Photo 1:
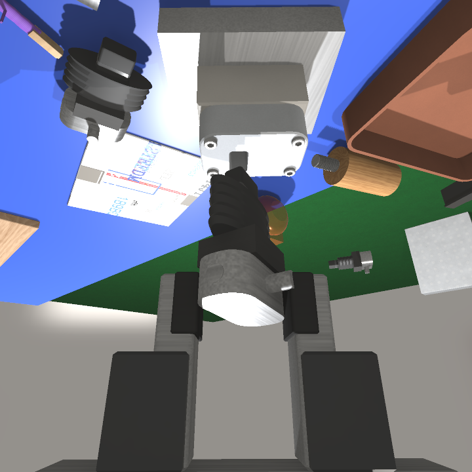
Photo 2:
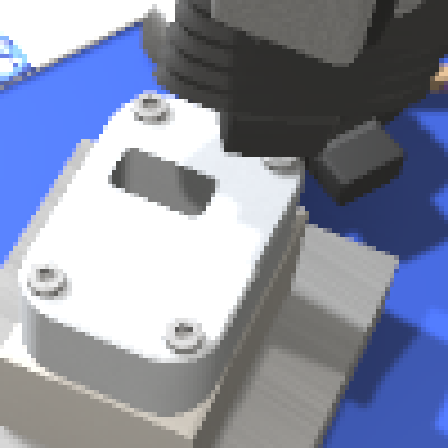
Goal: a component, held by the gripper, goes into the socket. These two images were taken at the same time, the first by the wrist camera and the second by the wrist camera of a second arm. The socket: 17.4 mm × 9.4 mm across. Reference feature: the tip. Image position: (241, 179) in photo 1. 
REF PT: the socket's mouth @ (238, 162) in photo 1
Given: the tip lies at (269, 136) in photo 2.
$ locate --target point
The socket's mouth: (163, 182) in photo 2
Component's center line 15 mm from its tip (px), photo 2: (295, 72)
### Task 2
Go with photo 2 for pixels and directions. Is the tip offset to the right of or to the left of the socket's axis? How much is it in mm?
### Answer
Right, 15.7 mm
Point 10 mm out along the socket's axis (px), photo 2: (167, 143)
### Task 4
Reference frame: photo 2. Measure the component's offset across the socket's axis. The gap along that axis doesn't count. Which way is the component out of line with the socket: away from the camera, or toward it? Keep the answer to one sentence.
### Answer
It is out of line toward the camera.
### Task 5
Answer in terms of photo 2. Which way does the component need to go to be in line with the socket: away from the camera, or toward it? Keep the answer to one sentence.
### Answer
It needs to go away from the camera.
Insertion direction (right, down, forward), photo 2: [0.02, 0.53, 0.85]
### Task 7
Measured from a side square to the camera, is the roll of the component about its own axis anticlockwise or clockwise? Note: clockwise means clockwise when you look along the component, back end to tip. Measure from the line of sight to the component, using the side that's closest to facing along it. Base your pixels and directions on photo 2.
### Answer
Anticlockwise
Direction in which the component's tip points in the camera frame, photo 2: [-0.12, 0.50, 0.86]
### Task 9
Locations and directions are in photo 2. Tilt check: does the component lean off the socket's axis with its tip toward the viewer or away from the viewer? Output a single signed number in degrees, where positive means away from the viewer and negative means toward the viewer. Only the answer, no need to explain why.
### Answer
0.2
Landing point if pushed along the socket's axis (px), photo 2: (253, 217)
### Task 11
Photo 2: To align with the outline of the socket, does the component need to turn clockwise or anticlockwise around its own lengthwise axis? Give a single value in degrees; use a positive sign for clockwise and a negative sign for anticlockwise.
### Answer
30.6
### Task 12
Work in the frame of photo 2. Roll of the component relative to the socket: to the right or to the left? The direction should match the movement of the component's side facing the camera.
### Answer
Right
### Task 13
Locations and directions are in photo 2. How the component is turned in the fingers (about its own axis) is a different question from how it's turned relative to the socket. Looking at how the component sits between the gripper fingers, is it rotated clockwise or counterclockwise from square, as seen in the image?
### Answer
Counterclockwise
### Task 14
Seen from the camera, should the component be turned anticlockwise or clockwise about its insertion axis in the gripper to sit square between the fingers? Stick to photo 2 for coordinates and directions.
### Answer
Clockwise
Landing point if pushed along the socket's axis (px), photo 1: (239, 140)
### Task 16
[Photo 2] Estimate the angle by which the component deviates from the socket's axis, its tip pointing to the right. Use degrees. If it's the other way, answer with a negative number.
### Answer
-7.7
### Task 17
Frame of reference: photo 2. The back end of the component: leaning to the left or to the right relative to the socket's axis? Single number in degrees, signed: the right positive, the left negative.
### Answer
7.7
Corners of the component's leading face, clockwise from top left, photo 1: (224, 172), (241, 165), (257, 186), (242, 191)
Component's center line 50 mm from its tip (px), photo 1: (243, 287)
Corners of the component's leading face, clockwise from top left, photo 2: (217, 114), (313, 117), (321, 157), (223, 155)
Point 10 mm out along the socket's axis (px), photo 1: (239, 179)
